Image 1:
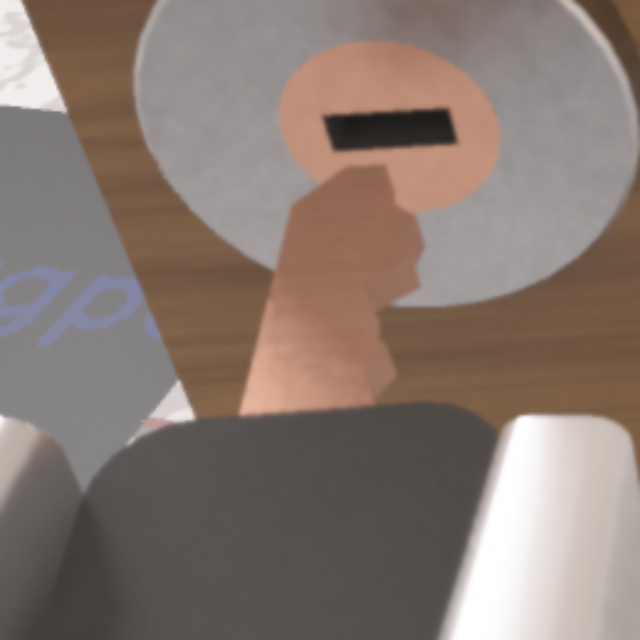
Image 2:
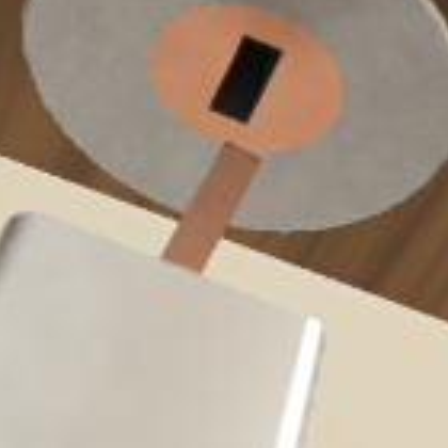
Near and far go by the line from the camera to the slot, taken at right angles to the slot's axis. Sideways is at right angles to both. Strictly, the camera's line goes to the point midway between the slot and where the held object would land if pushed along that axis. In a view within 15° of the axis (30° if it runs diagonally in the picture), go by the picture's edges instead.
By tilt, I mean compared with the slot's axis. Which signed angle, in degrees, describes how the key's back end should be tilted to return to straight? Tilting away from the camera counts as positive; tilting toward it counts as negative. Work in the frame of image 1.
-5°
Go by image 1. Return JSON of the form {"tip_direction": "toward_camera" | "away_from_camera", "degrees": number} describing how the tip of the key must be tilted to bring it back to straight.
{"tip_direction": "away_from_camera", "degrees": 5}
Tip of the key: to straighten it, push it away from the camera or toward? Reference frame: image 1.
Away
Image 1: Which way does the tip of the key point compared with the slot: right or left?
Left
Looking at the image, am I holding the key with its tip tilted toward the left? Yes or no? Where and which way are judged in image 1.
Yes
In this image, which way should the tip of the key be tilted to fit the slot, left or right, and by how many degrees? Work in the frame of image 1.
Right, 5 degrees
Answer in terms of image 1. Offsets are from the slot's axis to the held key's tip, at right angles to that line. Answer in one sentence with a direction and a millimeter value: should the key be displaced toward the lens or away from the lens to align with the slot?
It should be displaced 1.5 mm away from the lens.
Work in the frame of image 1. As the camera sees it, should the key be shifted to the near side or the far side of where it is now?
the far side
